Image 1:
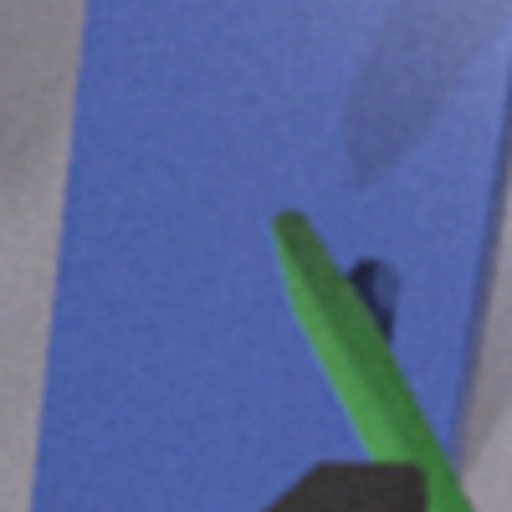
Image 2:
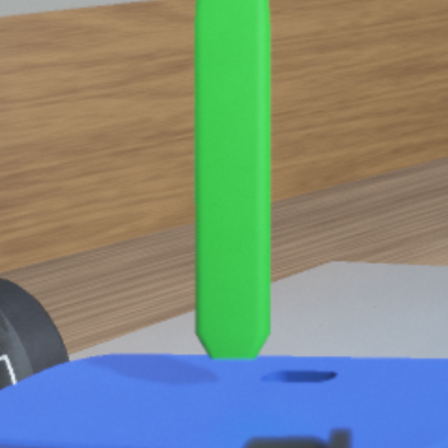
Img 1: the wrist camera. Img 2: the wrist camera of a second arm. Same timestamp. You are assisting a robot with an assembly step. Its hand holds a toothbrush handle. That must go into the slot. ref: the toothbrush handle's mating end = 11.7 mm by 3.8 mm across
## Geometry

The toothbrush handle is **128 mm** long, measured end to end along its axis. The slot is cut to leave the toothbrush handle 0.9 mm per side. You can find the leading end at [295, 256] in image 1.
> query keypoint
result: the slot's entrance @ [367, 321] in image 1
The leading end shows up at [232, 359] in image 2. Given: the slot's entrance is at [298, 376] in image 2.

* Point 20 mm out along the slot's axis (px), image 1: [341, 367]
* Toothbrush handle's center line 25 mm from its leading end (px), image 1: [335, 324]
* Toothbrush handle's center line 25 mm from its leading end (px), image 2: [232, 195]
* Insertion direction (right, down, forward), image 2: [0.13, 0.95, 0.27]
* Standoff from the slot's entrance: 5.2 mm
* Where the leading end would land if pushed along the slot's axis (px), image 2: [238, 391]
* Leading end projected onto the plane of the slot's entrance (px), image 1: [303, 246]
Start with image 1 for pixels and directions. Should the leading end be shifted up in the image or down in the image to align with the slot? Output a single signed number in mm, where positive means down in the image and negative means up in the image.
7.9
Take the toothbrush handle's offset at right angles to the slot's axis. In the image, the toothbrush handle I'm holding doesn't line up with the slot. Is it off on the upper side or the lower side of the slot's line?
upper
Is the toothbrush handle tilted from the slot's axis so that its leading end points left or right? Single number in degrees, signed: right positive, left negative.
-16
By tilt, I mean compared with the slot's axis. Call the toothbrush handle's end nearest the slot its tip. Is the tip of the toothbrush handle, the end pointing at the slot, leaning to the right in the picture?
No
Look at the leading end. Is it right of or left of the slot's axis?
Left
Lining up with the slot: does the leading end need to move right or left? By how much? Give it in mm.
5.7 mm right
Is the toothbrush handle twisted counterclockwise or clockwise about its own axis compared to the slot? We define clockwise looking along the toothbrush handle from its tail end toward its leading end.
Counterclockwise
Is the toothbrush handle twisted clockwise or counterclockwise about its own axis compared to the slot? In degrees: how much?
22° counterclockwise
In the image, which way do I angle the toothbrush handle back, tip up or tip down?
Tip down
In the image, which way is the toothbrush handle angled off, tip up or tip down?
Tip up
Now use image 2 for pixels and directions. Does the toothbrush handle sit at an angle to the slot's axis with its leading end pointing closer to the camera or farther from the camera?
Closer
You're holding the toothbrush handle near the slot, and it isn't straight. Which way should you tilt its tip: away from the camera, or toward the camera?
away
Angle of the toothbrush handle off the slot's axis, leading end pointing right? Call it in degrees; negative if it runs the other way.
-10
